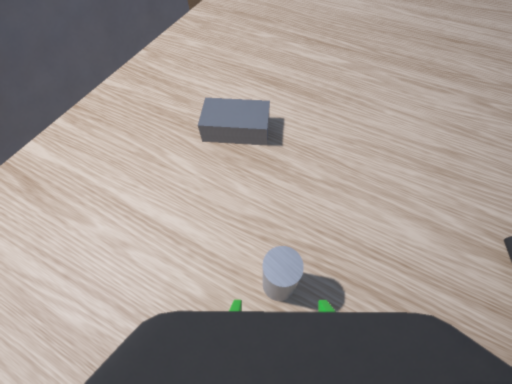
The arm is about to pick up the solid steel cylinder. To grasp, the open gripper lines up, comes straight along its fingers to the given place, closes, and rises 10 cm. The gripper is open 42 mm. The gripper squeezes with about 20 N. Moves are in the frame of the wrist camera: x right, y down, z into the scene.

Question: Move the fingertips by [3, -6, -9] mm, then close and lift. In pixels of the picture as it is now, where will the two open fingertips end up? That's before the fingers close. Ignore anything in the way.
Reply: [246, 304] and [328, 305]

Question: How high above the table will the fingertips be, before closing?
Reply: 42 mm

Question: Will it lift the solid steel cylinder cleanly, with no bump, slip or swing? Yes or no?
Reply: No

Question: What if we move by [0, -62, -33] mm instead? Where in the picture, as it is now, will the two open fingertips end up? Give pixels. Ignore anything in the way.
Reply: [238, 198] and [336, 197]

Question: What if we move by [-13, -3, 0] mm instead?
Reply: [218, 302] and [294, 303]

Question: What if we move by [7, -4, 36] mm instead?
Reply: [255, 280] and [317, 280]
